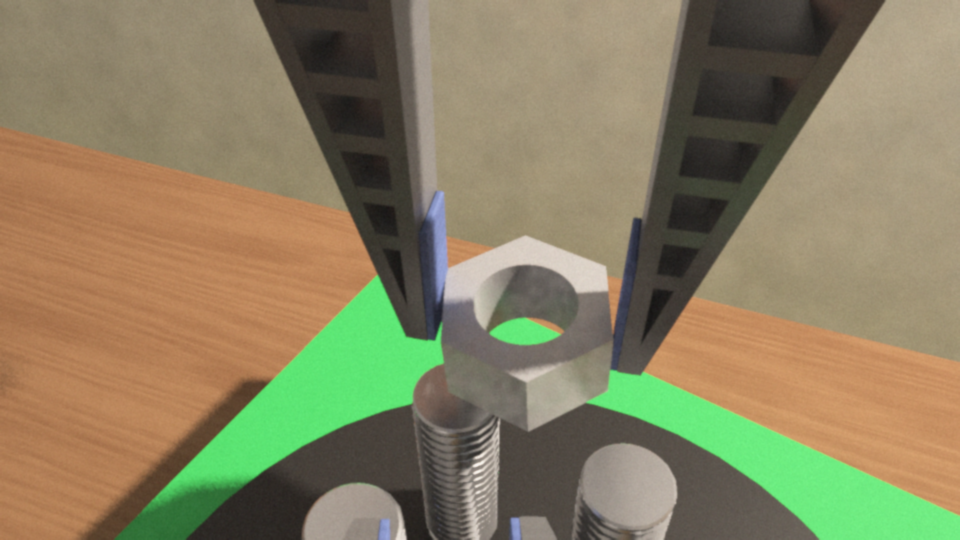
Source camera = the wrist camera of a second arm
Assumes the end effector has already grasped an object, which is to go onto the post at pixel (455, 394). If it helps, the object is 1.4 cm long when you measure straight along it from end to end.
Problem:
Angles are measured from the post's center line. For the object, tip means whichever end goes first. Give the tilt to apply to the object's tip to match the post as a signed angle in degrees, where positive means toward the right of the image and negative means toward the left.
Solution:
-3°
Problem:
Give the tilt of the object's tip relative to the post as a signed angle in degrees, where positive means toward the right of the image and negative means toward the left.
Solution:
+3°
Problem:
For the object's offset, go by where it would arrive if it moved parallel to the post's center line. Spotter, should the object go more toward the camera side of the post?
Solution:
Yes
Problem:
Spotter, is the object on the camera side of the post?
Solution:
No
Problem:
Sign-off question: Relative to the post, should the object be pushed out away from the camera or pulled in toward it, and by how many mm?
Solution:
In toward the camera, 0.7 mm
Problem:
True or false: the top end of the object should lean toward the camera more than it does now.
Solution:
False
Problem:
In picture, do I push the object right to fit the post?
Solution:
No
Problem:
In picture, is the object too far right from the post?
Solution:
Yes
